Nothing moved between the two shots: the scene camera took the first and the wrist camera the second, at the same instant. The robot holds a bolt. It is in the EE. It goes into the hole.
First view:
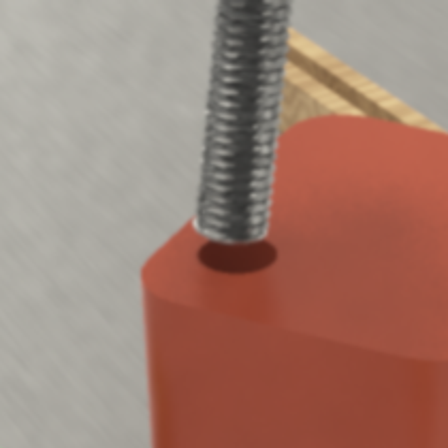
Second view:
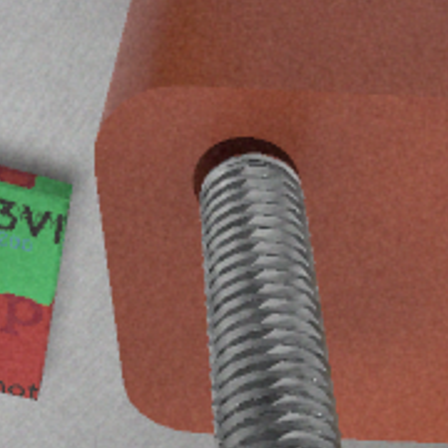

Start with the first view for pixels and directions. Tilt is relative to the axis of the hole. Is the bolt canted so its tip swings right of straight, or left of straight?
Left
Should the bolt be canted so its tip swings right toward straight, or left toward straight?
Right
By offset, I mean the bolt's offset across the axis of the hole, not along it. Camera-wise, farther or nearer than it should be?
Farther
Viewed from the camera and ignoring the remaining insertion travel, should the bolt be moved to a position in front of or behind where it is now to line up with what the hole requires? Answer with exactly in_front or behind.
in_front
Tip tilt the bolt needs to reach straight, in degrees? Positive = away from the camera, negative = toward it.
+3.5°
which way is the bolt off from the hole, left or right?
left
